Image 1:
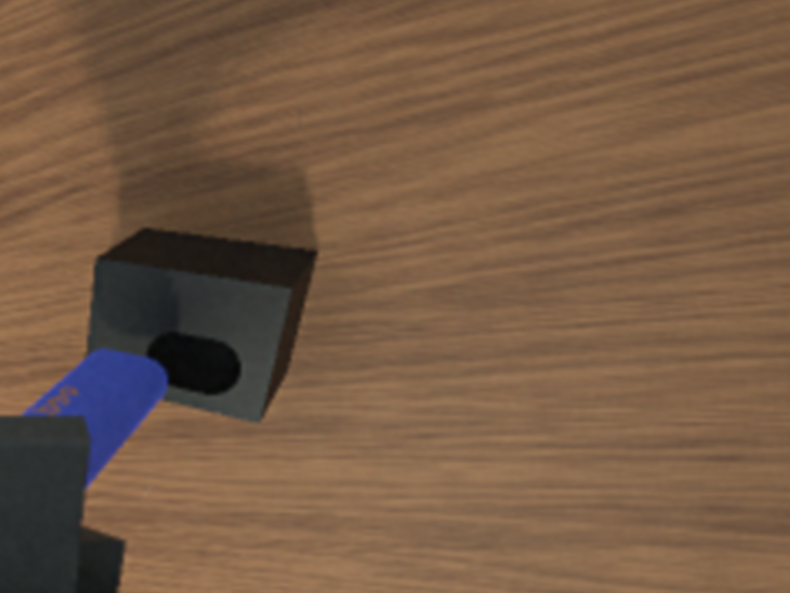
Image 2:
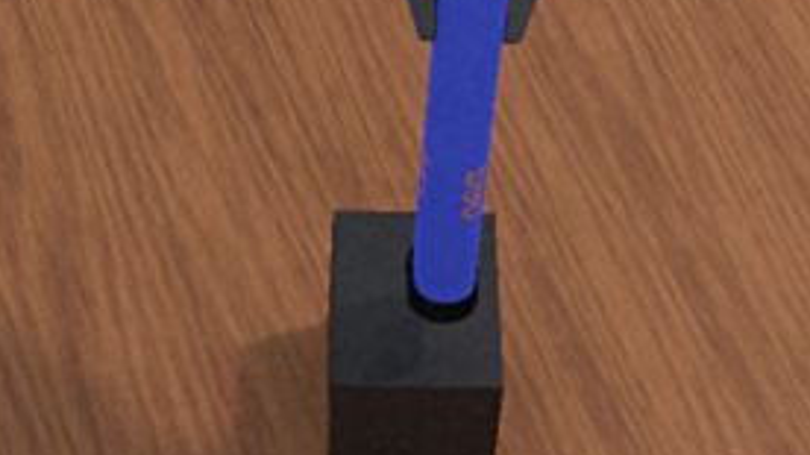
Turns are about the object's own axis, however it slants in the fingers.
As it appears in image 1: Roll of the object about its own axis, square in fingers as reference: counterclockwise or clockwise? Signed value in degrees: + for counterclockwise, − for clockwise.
0
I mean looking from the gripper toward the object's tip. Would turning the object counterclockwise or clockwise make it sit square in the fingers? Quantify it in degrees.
0°
